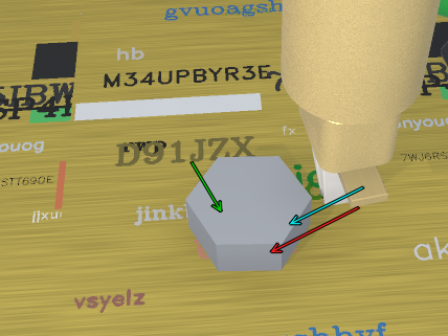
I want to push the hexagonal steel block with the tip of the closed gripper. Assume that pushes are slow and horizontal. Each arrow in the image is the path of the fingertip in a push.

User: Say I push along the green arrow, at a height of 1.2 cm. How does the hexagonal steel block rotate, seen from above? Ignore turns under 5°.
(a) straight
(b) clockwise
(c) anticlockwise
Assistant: c
